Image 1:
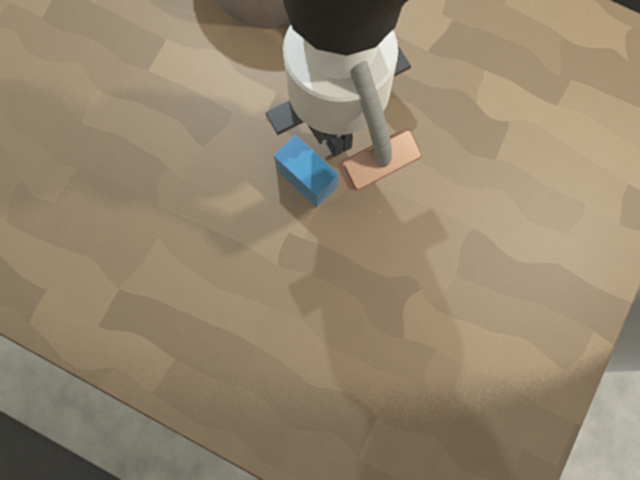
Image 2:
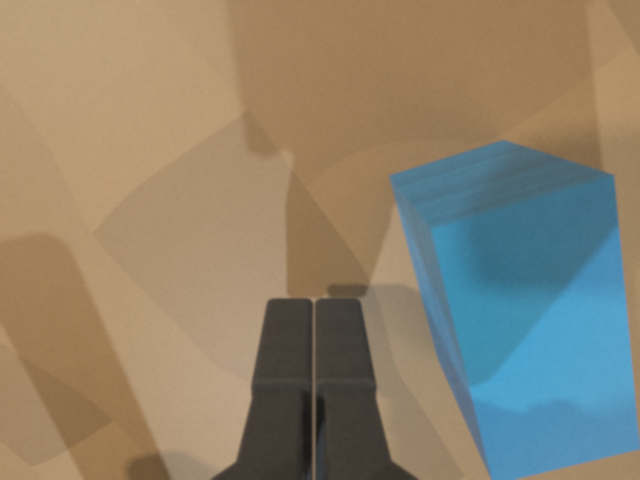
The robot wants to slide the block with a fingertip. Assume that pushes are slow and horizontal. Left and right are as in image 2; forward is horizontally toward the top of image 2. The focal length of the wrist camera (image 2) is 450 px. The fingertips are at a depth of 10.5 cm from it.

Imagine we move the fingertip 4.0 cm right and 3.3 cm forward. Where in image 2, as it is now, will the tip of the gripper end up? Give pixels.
(504, 211)

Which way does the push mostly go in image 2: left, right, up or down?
right

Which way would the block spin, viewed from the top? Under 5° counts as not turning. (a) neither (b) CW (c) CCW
b

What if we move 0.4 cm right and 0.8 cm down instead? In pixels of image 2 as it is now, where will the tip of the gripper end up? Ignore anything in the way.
(329, 327)

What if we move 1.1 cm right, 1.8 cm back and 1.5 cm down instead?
(354, 373)
